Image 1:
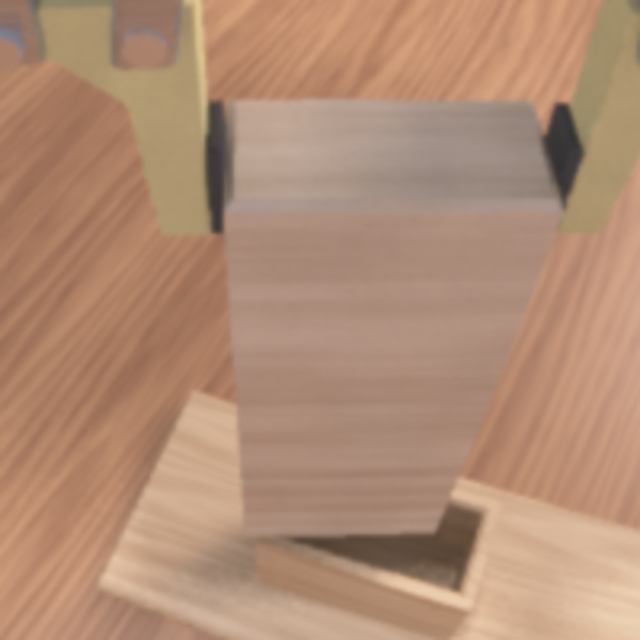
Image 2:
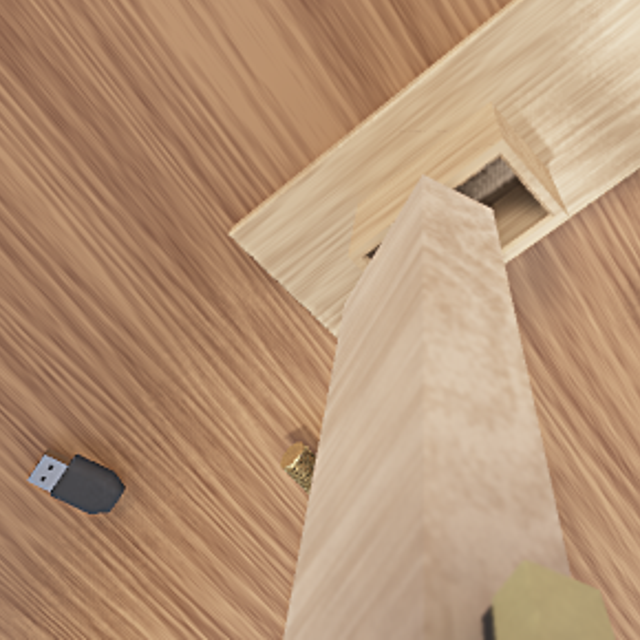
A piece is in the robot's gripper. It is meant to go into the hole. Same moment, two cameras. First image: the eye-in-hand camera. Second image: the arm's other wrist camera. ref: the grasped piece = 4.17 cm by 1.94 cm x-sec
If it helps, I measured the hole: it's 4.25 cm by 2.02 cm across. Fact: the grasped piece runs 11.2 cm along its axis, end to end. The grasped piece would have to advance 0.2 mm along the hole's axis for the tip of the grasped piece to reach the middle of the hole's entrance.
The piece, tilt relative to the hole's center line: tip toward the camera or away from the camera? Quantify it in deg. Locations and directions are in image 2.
0°

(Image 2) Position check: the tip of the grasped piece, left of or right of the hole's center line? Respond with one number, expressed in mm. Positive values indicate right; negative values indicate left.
-10.4

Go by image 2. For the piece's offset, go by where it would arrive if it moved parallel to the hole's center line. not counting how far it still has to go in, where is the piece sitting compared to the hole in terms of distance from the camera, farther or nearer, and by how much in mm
farther, 4.6 mm

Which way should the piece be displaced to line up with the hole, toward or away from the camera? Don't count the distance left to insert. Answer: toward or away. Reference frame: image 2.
toward

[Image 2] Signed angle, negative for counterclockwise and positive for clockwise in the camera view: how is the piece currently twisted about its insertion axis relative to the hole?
-21°

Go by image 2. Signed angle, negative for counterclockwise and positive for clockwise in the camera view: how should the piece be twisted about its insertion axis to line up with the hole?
21°

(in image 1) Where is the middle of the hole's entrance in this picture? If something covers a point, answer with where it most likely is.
[381, 522]

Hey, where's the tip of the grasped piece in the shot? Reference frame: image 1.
[338, 496]

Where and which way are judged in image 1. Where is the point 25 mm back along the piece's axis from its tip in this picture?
[346, 449]

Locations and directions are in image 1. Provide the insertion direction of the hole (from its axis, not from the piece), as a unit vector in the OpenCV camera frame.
[0.01, 0.63, 0.78]

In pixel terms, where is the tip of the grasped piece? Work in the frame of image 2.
[416, 255]

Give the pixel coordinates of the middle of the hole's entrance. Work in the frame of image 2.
[457, 237]

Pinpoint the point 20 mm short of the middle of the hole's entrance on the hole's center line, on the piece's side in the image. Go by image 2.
[462, 282]

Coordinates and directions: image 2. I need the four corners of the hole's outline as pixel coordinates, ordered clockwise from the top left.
[366, 258], [499, 158], [550, 216], [418, 310]

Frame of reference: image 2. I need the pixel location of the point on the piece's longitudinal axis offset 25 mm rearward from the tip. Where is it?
[415, 316]

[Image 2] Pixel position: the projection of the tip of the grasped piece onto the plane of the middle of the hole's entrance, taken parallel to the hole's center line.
[416, 255]

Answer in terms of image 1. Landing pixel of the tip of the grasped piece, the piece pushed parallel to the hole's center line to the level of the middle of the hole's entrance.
[338, 497]
